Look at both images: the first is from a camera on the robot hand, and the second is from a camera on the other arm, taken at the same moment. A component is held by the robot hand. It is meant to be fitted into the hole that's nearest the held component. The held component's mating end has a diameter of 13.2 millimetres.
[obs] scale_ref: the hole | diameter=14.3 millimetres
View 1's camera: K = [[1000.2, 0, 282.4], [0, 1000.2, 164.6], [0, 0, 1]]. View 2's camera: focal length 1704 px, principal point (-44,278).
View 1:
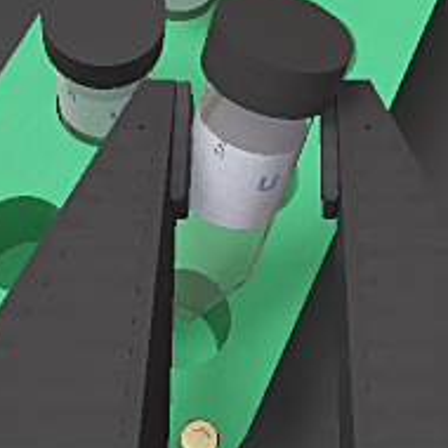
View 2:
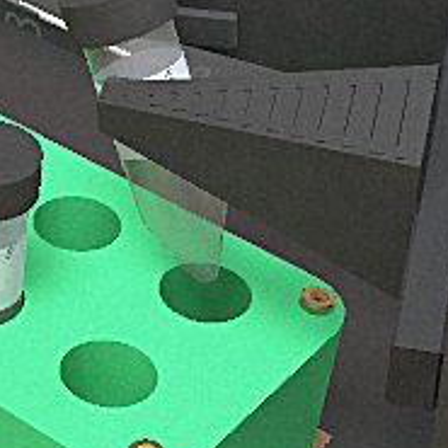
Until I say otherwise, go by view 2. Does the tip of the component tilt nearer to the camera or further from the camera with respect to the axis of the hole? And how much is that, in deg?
nearer, 11.5 degrees
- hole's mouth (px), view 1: (180,317)
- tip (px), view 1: (185,312)
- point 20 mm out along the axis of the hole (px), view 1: (191,277)
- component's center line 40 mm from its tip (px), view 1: (265,84)
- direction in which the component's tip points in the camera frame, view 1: [-0.29, 0.74, 0.61]
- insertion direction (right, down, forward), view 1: [-0.16, 0.39, 0.91]
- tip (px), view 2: (207,277)
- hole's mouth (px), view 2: (205,292)
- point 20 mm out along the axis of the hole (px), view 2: (223,186)
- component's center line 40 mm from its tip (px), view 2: (127,35)
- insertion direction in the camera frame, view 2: [-0.04, 0.77, 0.64]
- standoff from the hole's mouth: 2.5 mm
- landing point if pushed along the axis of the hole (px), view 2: (205,290)
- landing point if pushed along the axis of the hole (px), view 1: (183,317)
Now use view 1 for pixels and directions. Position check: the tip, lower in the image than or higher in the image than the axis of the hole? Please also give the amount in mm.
higher, 0.1 mm
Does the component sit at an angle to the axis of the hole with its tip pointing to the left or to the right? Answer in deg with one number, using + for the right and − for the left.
-8.5
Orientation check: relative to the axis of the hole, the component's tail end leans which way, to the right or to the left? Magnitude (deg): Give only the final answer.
right, 8.5 degrees
